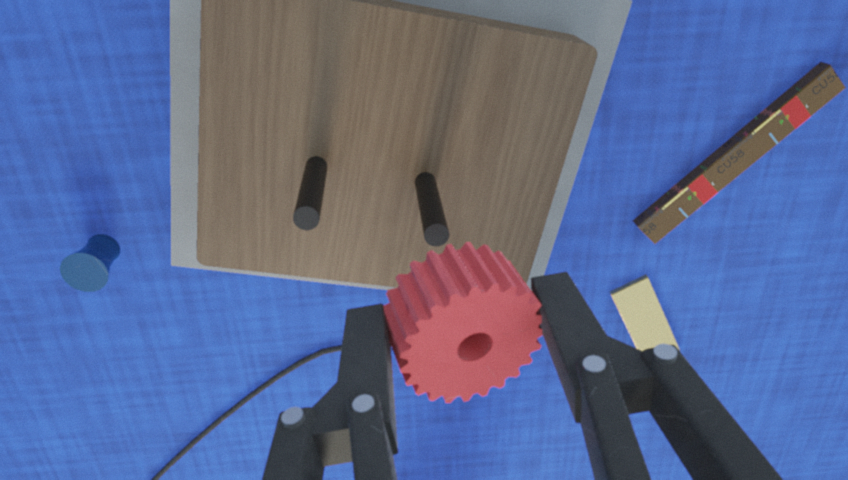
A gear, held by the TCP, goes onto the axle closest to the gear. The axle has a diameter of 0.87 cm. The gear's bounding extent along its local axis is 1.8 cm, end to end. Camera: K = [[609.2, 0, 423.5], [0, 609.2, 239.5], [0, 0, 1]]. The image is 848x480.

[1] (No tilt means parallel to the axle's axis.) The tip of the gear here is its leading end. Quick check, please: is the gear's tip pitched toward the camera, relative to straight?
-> Yes
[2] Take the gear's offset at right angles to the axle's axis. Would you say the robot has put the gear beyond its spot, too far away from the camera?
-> No
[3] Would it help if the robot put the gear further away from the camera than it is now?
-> Yes
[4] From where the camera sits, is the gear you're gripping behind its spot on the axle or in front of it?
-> In front
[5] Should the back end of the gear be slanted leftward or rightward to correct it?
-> It should be slanted leftward.
